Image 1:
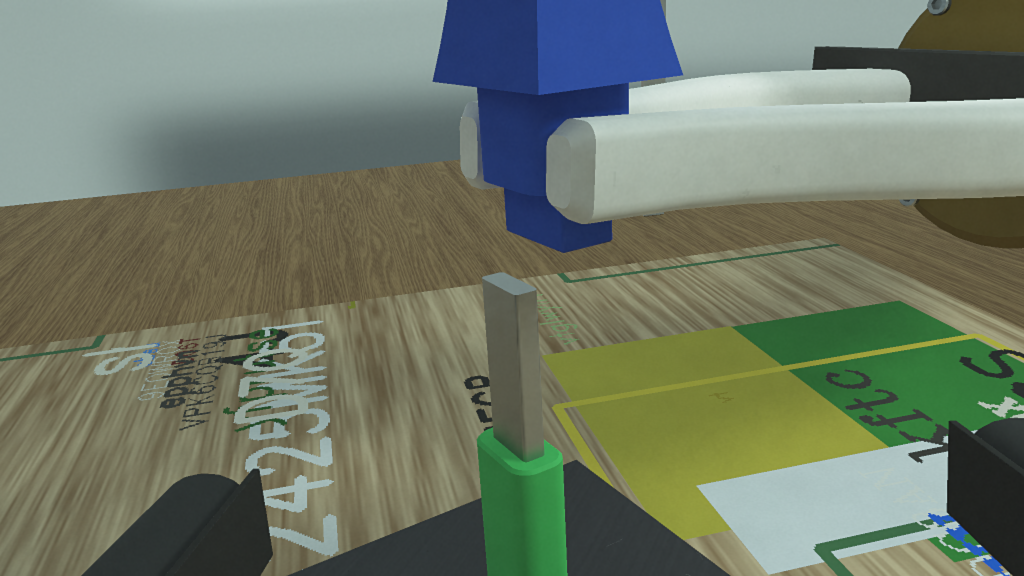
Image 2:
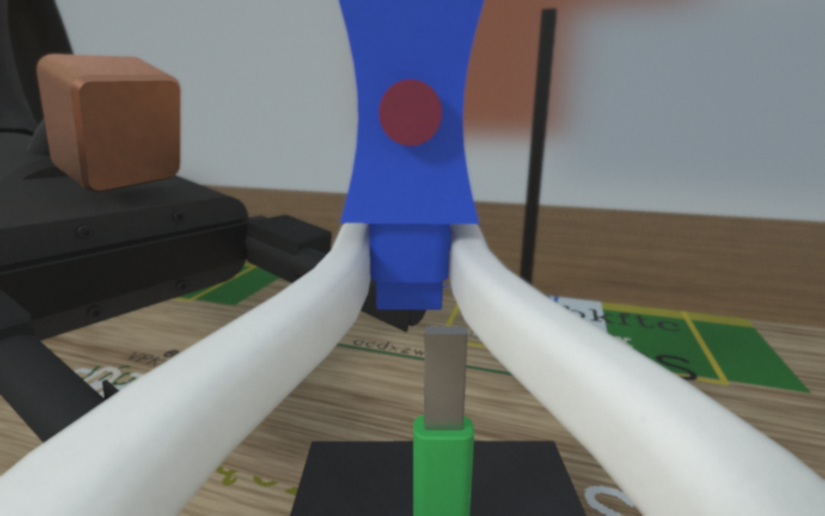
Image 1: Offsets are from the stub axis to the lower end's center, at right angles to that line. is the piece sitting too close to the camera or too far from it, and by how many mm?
too close to the camera, 6.3 mm

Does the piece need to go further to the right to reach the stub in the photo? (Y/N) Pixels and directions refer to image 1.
N

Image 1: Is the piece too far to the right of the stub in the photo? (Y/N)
Y

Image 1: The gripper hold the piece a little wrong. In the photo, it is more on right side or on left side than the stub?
Right side
